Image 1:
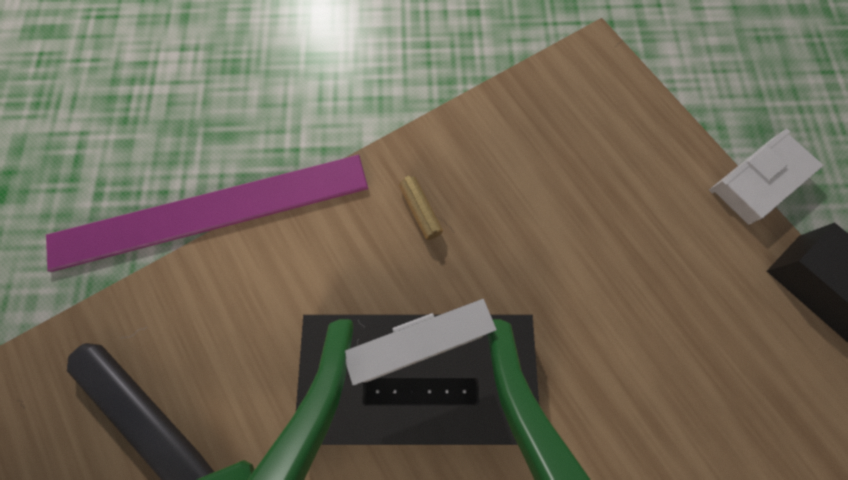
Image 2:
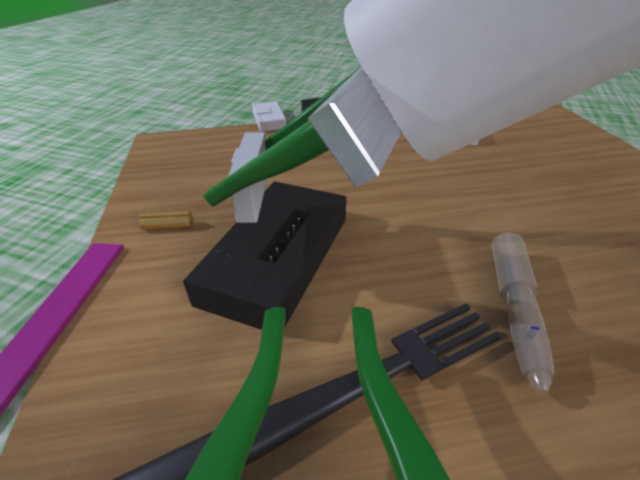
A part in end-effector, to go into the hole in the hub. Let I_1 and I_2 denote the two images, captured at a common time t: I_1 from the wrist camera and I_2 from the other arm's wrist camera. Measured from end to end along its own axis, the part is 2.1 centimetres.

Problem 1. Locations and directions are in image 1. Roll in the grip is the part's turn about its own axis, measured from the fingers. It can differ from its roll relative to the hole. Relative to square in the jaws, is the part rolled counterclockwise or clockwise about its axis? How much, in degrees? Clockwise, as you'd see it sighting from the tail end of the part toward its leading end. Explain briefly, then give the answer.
Across its leading end, its midline runs from [360, 368] to [478, 324]
Square in the fingers, that would run from [357, 346] to [482, 346]
So it's rolled about 20° counterclockwise
=> counterclockwise, 20 degrees
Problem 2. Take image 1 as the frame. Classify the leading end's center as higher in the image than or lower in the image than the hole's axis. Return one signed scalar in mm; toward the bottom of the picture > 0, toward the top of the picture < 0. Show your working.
Leading end at [420, 346], hole at [420, 391]
Gap along the axis ≈ 17.9 mm
Pushed straight in, it lands at [420, 349]
Its miss has a component of 42.2 px toward the top of the picture
Scale that way ≈ 3.01 px/mm
Offset = 42.2 / 3.01 = 14.0 mm
=> -14.0
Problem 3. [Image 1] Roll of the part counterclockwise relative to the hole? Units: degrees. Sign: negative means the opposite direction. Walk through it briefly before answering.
Across its leading end, its midline runs from [360, 368] to [478, 324]
Matched to the hole, that would run from [357, 346] to [482, 346]
So it's rolled about 20° counterclockwise
=> 20
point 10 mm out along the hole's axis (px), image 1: [420, 392]
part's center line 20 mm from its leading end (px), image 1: [420, 341]
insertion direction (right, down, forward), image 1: [0.00, 0.29, 0.96]
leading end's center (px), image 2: [253, 196]
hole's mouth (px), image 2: [285, 234]
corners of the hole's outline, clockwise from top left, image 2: [294, 208], [310, 212], [274, 263], [256, 258]
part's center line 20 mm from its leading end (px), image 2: [247, 155]
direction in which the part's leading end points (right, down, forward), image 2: [0.01, 0.76, 0.65]
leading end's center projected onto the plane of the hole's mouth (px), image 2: [258, 227]
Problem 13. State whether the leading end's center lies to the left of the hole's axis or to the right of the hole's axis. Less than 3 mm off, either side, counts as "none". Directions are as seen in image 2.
left
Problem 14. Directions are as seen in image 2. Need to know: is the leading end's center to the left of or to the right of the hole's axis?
left
